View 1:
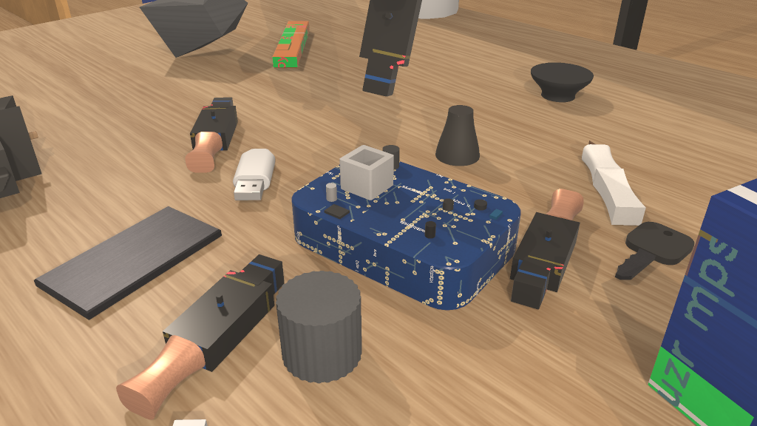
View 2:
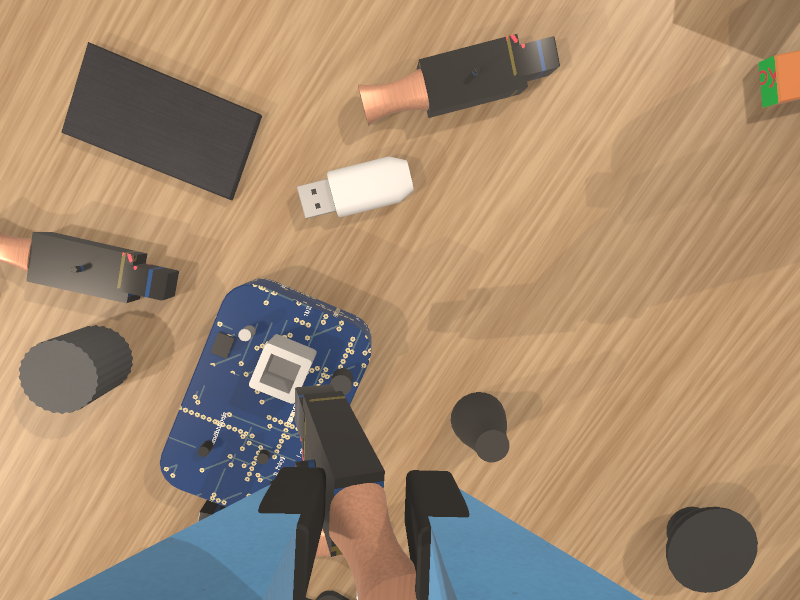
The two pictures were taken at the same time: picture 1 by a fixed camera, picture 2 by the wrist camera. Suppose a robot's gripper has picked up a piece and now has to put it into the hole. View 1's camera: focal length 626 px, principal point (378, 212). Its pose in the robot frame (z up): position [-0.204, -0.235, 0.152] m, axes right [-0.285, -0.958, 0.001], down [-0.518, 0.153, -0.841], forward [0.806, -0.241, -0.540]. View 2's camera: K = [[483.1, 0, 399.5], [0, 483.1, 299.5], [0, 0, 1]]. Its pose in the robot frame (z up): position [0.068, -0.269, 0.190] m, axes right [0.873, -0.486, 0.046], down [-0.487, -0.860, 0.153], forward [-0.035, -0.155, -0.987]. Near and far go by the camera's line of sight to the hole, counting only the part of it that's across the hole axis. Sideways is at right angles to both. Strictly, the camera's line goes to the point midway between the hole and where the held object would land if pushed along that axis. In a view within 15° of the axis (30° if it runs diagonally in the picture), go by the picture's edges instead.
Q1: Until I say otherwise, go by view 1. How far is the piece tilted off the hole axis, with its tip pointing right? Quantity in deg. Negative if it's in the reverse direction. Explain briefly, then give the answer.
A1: Tip at (377, 93)
30 mm back along its center line: (392, 17)
If it were straight, that would be at (377, 18)
The difference has a component of 15.6 px right
At about 2.59 px/mm, that's 15.6 / 2.59 = 6.0 mm
Its tail end leans asin(6.0 / 30) = 12° that way, so its tip points left
Answer: -12
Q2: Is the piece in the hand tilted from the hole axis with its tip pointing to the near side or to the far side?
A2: Near side
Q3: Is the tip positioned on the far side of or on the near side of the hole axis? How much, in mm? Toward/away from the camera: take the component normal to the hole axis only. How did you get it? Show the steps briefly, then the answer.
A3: View 1: tip at (377, 93), hole at (366, 157)
View 2: tip at (312, 401), hole at (280, 373)
Let g be the gap along the axis, d the offset away from view 1's camera, and s the offset to the right in view 1
s ≈ 4.5 mm
In view 1 it looks 25.8 mm out along the axis: 0.89 g + 0.46 d = 25.8
In view 2 it looks 1.8 mm out along the axis: 0.35 g - 0.68 d + 0.64 s = 1.8
Solving: g = 22.2 mm, d = 13.0 mm
Answer: Far side, 13.0 mm
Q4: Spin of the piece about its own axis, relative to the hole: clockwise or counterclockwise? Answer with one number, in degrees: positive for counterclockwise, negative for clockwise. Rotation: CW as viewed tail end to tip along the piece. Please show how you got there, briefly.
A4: Across its tip, its midline runs from (366, 90) to (389, 95)
Matched to the hole, that would run from (367, 90) to (387, 96)
So it's rolled about 21° counterclockwise
Answer: 21
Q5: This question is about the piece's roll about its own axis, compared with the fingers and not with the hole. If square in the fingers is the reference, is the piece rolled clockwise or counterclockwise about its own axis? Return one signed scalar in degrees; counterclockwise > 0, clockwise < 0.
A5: -1
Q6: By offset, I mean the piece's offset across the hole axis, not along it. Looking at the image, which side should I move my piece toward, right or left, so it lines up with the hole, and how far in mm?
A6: Left, 4.5 mm
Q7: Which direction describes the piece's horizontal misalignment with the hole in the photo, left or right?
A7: Right
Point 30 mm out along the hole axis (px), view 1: (366, 87)
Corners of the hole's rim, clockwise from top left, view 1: (348, 158), (364, 148), (385, 155), (369, 165)
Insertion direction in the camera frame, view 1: [0.00, 0.84, 0.54]
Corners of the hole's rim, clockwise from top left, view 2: (271, 353), (301, 365), (289, 394), (259, 382)
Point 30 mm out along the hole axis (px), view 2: (258, 407)
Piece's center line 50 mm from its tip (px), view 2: (359, 519)
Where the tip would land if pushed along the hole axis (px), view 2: (321, 377)
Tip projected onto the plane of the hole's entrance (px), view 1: (377, 142)
